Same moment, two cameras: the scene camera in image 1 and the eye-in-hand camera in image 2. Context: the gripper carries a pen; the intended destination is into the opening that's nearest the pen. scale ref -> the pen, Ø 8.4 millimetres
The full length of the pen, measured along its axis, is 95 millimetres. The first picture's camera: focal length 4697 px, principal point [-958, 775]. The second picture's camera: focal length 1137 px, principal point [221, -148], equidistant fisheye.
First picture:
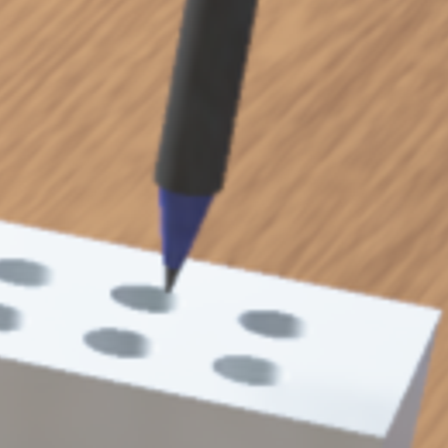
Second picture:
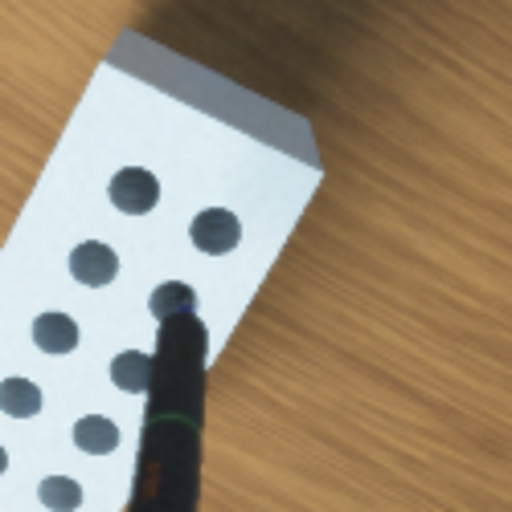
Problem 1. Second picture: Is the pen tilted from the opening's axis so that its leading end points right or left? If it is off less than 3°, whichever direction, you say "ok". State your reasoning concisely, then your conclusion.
Leading end at [186, 301]
50 mm back along its center line: [170, 444]
If it were straight, that would be at [170, 444]
The difference has a component of 0.0 px right
At about 7.72 px/mm, that's 0.0 / 7.72 = 0.0 mm
Its tail end leans asin(0.0 / 50) = 0° that way
Answer: ok

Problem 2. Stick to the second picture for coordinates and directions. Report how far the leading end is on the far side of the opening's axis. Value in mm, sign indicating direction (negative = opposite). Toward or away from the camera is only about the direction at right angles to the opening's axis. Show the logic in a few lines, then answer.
The second picture: leading end at [186, 301], opening at [173, 303]
The first picture: leading end at [168, 291], opening at [120, 343]
Let g be the gap along the axis, d the offset away from the second picture's camera, and s the offset to the right in the second picture
s ≈ 2.1 mm
In the second picture it looks -0.7 mm out along the axis: 0.39 g + 0.92 d - 0.01 s = -0.7
In the first picture it looks 7.1 mm out along the axis: 0.92 g - 0.08 d - 0.37 s = 7.1
Solving: g = 8.2 mm, d = -4.2 mm
Answer: -4.2

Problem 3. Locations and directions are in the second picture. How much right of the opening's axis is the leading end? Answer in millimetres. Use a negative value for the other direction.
2.1
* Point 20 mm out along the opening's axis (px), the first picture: [147, 192]
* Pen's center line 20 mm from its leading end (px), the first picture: [196, 138]
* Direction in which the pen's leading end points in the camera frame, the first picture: [-0.05, 0.87, 0.49]
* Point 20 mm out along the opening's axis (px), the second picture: [167, 350]
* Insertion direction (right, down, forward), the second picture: [0.01, 0.00, 1.00]
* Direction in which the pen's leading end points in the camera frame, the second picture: [0.01, 0.00, 1.00]
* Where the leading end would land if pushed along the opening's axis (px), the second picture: [188, 284]
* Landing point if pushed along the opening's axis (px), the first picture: [157, 352]

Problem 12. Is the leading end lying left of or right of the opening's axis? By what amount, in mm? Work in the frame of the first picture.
4.6 mm right

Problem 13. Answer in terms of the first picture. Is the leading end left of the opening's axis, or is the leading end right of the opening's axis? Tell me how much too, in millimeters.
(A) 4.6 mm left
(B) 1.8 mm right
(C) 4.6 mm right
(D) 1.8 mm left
C
